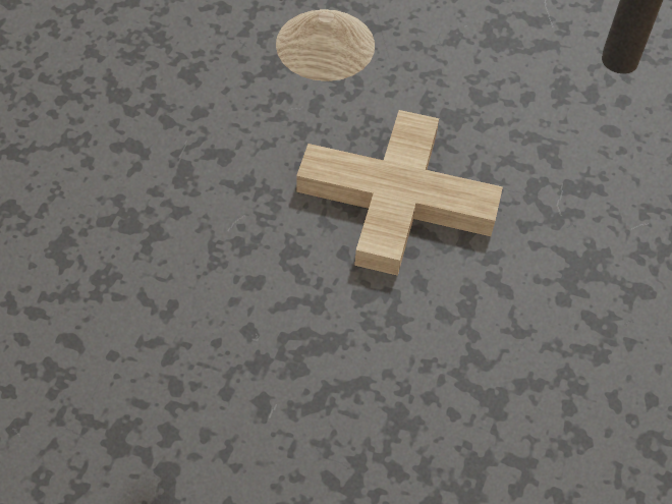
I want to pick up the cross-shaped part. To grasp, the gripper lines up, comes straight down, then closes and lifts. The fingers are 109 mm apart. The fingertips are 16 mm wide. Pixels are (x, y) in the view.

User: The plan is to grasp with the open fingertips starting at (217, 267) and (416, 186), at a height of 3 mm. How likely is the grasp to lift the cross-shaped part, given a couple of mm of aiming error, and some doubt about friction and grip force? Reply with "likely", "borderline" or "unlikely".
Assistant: unlikely
